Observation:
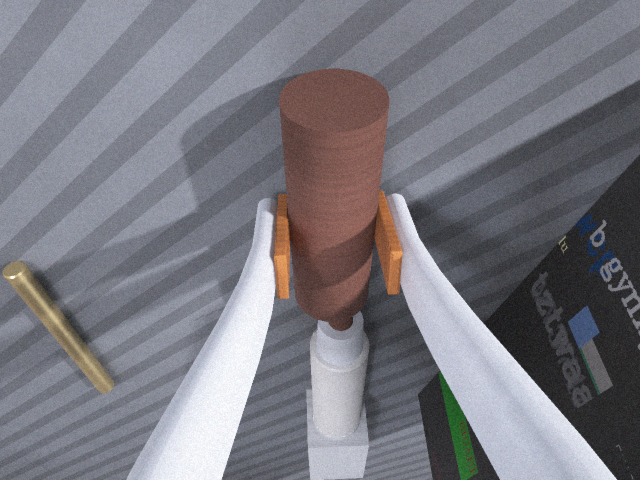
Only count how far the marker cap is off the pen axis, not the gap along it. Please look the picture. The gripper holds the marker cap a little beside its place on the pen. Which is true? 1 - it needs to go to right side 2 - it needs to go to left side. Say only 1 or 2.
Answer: 1
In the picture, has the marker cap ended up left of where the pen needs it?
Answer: Yes
